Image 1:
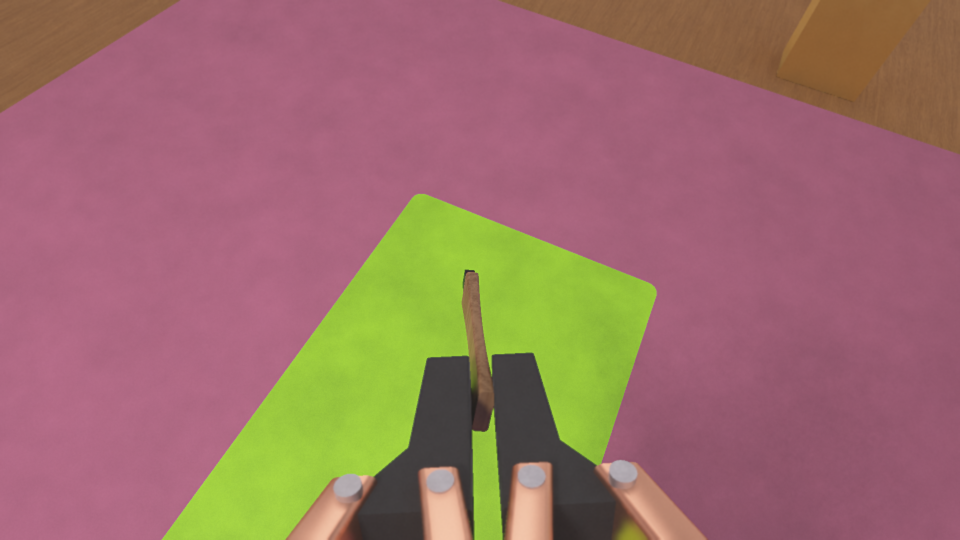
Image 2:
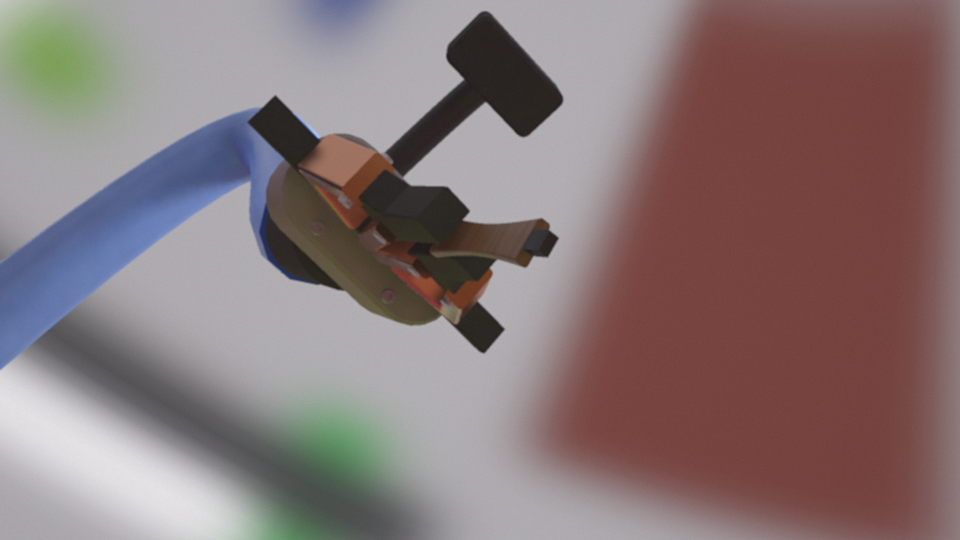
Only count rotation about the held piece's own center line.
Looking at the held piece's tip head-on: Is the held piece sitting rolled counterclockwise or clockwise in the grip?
Counterclockwise

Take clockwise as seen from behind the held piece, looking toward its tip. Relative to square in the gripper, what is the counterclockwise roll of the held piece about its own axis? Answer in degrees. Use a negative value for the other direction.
-11

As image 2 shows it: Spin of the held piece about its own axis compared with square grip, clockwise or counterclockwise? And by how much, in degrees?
Counterclockwise, 11°
